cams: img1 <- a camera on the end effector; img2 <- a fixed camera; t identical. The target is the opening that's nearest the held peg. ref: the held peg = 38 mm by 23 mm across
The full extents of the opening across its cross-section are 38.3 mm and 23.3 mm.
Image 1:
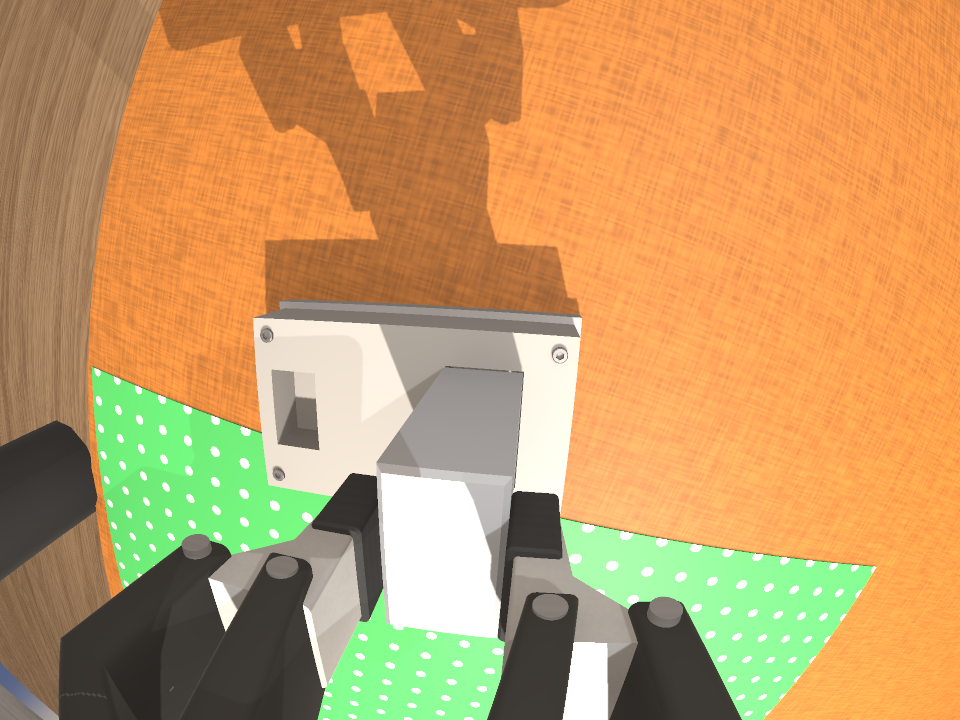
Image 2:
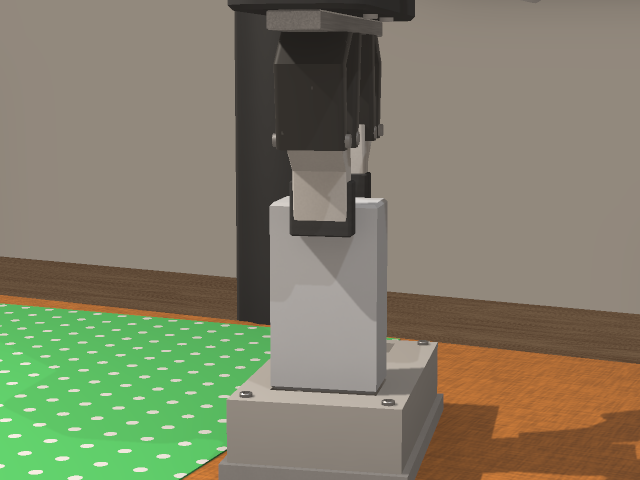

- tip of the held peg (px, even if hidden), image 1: (480, 429)
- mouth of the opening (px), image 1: (481, 429)
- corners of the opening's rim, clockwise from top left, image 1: (445, 365), (524, 371), (514, 487), (442, 481)
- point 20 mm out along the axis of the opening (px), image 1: (473, 457)
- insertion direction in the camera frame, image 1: [0.11, -0.23, 0.97]
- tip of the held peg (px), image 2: (329, 384)
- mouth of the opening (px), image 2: (329, 384)
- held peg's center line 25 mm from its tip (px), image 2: (329, 316)
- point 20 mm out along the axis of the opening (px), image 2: (329, 330)
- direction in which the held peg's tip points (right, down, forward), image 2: [0.00, 0.99, 0.13]
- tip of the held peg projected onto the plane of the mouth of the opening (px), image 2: (329, 384)
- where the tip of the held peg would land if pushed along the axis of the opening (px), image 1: (480, 429)
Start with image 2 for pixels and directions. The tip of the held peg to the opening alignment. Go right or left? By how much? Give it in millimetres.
0 mm
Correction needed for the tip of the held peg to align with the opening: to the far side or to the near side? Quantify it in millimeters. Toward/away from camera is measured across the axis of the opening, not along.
0 mm
